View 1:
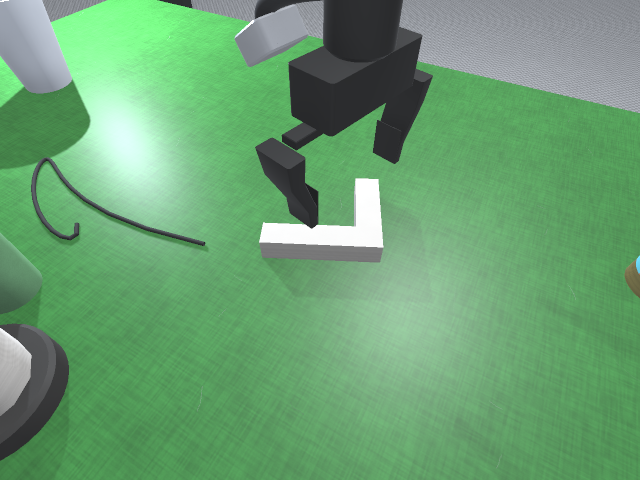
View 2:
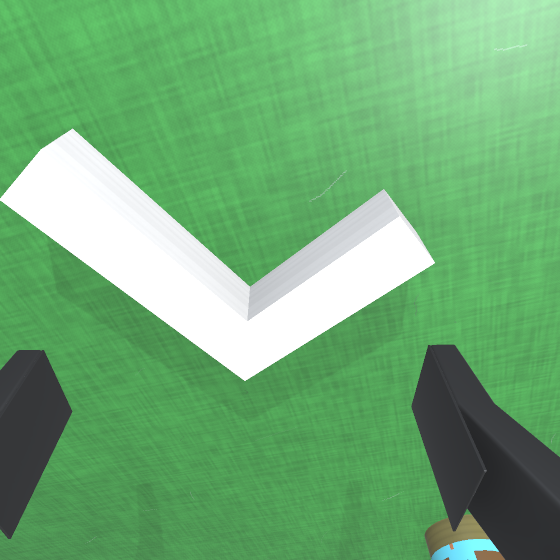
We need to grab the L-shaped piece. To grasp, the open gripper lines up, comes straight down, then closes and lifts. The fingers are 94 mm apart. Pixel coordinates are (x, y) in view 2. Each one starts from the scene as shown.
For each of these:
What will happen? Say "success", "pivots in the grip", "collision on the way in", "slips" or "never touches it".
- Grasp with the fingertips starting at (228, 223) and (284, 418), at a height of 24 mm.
never touches it
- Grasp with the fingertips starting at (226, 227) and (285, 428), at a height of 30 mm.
never touches it
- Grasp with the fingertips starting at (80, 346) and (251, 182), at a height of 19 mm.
success
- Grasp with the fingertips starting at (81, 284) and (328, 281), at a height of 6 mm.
collision on the way in
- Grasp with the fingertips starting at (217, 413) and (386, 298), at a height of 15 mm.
collision on the way in
